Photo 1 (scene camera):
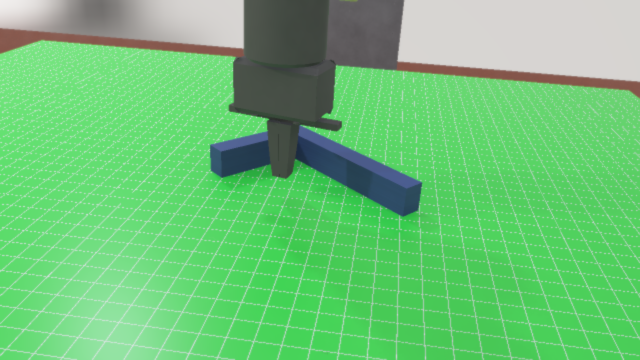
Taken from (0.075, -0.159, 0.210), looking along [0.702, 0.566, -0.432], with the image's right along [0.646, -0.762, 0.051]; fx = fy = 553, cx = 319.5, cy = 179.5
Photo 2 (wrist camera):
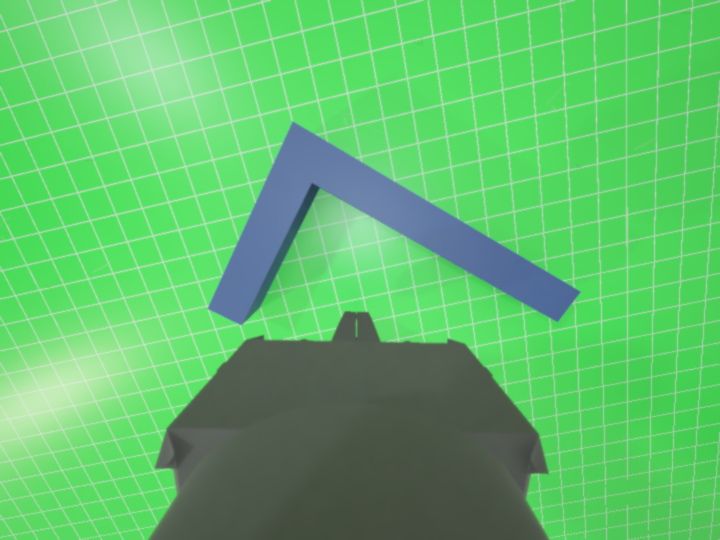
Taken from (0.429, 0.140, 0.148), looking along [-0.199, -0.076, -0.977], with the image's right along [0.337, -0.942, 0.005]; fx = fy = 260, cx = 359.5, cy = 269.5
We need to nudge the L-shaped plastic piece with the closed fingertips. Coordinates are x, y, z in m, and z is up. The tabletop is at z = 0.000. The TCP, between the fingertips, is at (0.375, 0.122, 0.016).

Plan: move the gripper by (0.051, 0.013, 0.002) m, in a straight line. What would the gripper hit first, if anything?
The L-shaped plastic piece

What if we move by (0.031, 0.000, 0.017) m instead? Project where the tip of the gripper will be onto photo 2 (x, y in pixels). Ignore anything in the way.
(378, 276)
